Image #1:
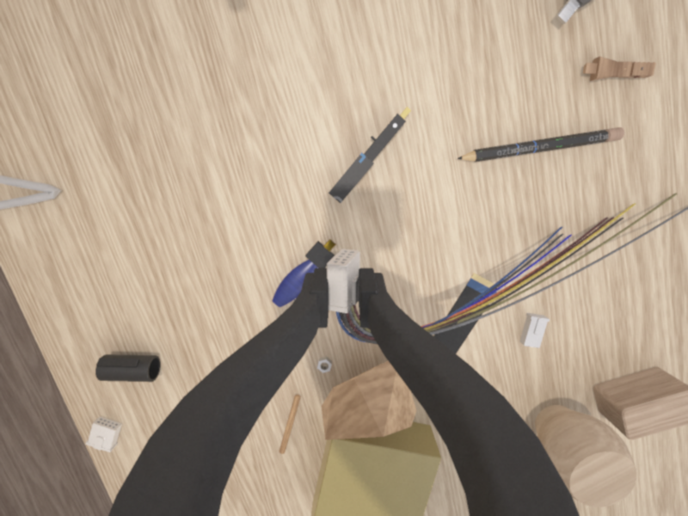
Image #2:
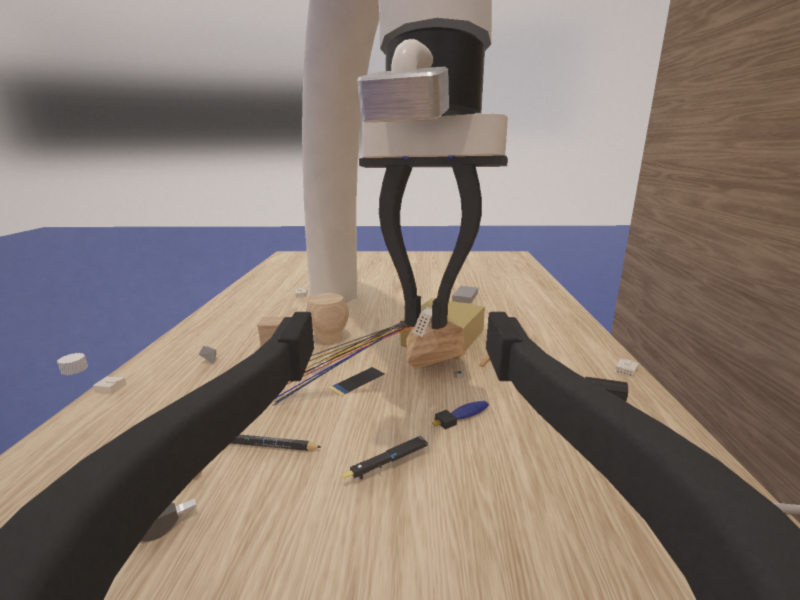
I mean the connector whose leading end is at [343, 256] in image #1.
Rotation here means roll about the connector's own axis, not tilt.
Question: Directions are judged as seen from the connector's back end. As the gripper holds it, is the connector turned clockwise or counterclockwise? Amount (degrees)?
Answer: 20 degrees counterclockwise
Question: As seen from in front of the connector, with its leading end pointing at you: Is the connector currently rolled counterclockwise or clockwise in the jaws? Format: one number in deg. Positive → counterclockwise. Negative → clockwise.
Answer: -20
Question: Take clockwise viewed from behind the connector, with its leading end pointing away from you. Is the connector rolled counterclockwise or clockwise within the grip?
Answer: Counterclockwise
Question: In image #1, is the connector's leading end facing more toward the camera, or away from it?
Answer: Toward
